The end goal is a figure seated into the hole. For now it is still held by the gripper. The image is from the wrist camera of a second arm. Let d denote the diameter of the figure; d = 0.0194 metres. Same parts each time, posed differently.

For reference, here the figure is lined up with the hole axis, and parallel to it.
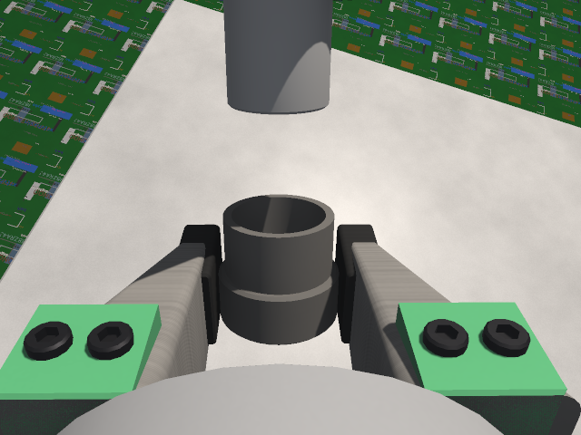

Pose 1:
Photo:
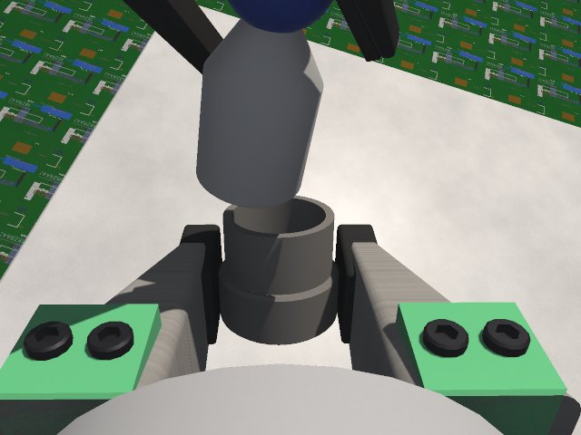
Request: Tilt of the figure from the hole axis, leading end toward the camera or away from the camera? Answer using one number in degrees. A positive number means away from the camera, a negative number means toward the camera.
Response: 17
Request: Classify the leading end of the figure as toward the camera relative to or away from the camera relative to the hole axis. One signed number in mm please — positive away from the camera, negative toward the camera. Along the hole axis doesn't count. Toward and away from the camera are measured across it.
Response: -8.6
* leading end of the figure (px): (249, 176)
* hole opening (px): (278, 213)

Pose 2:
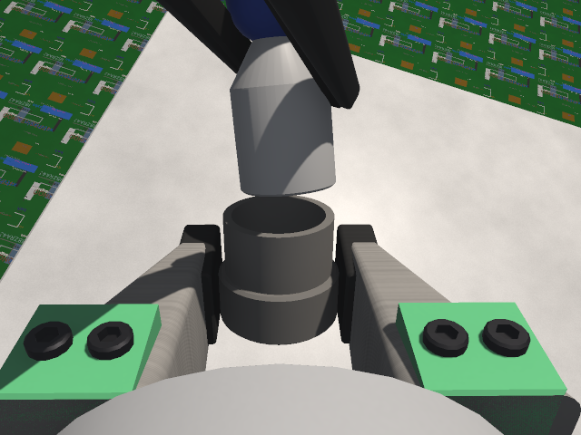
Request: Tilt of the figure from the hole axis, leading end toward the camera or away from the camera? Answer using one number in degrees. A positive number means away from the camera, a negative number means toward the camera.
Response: -9
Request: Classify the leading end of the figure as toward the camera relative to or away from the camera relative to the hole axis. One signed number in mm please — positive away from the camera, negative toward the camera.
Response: -0.1
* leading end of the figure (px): (288, 186)
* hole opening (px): (278, 213)
